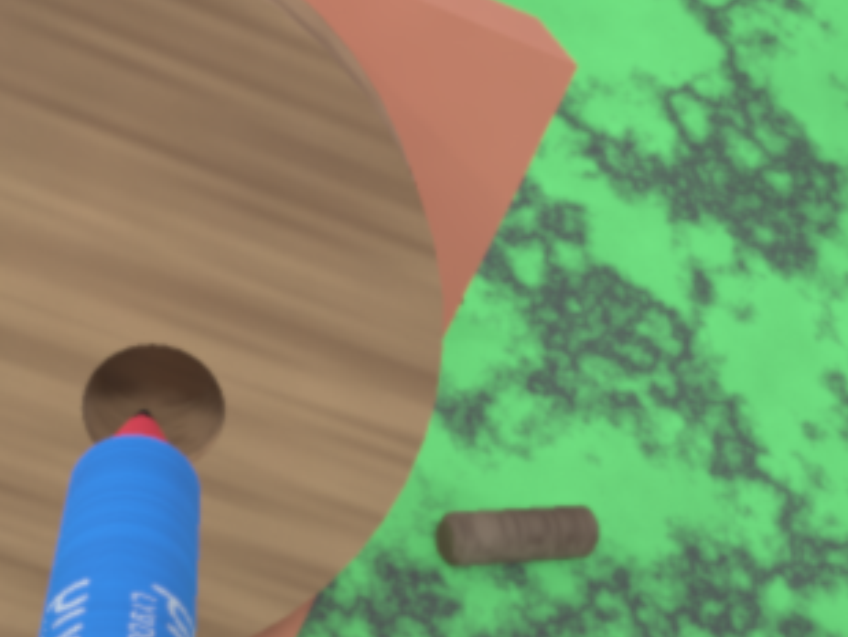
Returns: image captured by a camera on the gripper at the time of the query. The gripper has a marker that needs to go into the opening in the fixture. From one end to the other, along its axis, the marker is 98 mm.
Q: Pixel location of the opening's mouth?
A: (153, 410)
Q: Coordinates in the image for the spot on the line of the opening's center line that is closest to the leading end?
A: (151, 431)
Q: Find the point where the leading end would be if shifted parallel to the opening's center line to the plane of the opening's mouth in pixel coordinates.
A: (146, 393)
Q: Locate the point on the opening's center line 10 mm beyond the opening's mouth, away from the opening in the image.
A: (150, 440)
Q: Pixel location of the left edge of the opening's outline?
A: (81, 402)
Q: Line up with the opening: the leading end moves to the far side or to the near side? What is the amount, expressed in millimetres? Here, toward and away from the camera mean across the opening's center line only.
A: far side, 3 mm
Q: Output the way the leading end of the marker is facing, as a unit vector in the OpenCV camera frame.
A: [0.00, -0.52, 0.86]
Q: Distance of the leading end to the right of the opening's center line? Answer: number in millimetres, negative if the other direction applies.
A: -1
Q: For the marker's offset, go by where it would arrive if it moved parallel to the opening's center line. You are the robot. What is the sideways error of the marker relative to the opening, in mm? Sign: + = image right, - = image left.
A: -1 mm
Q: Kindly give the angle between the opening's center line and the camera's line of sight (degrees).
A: 26 degrees
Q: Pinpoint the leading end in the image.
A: (144, 414)
